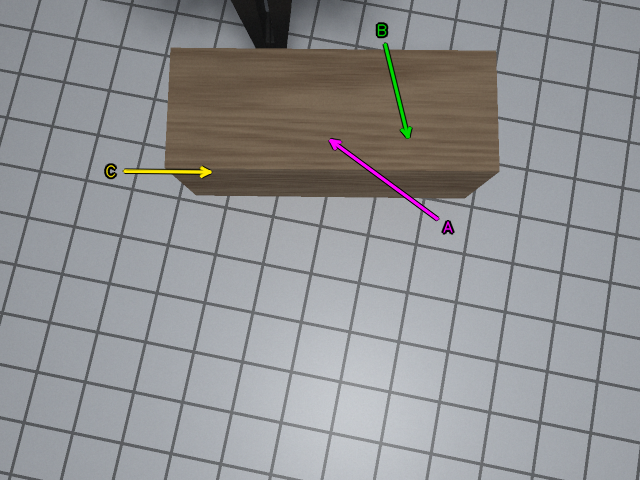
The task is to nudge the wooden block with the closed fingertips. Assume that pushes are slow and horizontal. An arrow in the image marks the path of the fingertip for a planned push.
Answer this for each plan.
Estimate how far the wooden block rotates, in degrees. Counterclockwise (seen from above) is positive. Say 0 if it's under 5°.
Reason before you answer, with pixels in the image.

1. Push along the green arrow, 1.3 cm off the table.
Center of mass: (331, 130)
Path: (385, 44) to (407, 136)
Looking along the push, its line passes 3.7 cm left of the center of mass.
Pushing on the left turns it clockwise.
Answer: -23
